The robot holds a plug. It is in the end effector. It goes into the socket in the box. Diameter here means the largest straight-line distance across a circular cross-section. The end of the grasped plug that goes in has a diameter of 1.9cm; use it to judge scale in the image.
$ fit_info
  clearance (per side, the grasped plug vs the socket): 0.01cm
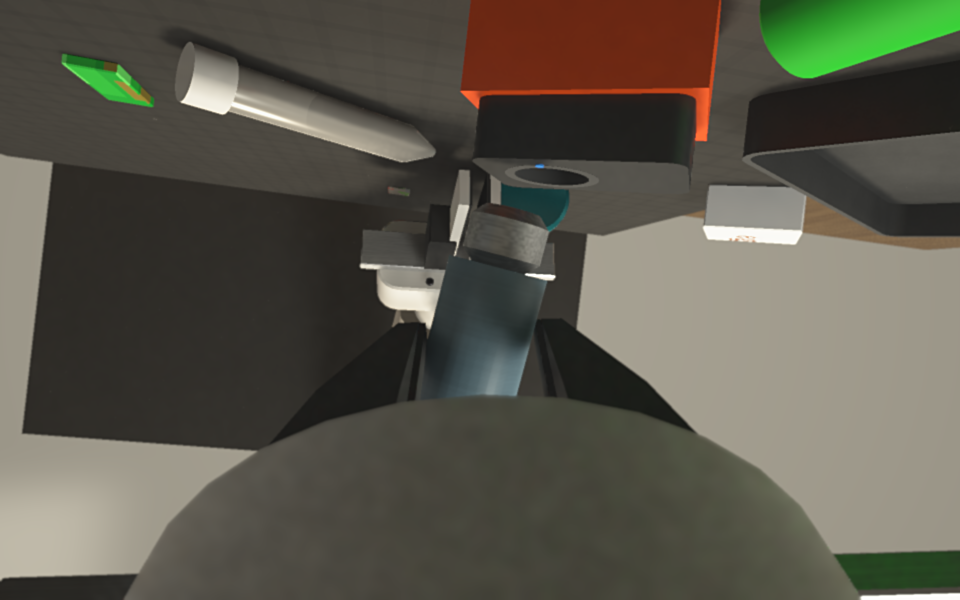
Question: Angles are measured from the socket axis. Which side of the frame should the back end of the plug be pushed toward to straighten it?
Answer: Right
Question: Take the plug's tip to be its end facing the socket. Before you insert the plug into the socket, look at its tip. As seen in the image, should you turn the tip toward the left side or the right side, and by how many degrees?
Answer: The left side, 8.4 degrees
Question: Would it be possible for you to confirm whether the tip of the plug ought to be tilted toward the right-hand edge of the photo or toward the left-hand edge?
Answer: It ought to be tilted toward the left-hand edge.
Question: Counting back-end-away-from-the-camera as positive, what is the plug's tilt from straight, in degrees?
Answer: 2.9 degrees
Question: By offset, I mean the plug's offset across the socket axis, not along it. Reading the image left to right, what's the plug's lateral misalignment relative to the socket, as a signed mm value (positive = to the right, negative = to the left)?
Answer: -8 mm
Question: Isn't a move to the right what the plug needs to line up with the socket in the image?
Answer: Yes
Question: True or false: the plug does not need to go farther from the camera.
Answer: False
